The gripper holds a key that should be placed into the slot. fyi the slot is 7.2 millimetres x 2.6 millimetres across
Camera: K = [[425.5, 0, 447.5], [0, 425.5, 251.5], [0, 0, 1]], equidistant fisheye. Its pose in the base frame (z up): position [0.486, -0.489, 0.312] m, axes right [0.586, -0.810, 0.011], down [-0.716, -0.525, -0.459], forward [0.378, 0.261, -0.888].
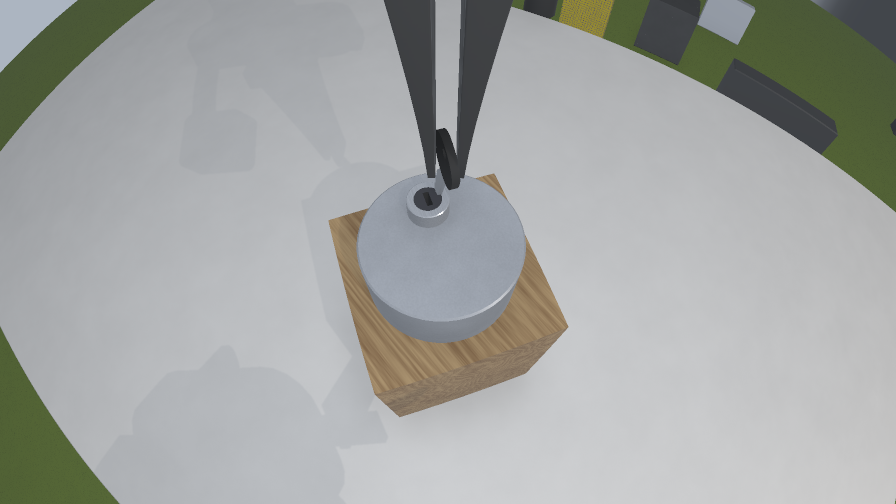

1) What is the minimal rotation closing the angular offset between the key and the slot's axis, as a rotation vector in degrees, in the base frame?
[-17, 14, 0]
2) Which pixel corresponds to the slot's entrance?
[427, 198]
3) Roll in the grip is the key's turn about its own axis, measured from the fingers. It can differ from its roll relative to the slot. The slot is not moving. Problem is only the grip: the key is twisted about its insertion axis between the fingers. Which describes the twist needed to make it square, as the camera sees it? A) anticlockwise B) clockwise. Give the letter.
B
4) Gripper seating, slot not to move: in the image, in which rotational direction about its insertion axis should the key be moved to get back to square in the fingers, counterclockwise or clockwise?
Clockwise
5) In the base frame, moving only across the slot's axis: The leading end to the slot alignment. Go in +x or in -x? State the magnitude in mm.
-x, 5.5 mm
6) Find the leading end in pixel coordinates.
[437, 189]
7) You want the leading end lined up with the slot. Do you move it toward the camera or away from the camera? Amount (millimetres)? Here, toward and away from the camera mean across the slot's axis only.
Toward, 3.6 mm
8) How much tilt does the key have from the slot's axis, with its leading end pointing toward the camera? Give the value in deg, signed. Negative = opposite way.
-21
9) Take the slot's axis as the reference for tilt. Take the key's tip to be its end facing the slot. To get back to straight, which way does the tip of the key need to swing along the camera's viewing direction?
Toward the camera
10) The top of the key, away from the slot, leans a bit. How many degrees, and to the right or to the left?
4° to the right
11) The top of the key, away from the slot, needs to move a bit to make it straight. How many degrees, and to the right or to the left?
4° to the left
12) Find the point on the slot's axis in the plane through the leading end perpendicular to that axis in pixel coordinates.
[427, 196]
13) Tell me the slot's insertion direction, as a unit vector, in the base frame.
[0.00, 0.00, -1.00]
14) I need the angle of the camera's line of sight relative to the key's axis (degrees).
15°
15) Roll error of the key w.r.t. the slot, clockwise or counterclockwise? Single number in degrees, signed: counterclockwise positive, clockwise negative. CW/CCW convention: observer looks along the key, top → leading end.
-2
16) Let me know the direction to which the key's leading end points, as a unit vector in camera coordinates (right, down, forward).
[-0.10, 0.11, 0.99]
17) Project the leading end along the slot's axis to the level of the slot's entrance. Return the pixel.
[437, 191]
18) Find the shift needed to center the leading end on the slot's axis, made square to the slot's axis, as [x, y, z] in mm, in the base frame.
[-5.5, 1.1, 0.0]
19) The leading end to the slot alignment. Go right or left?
Left
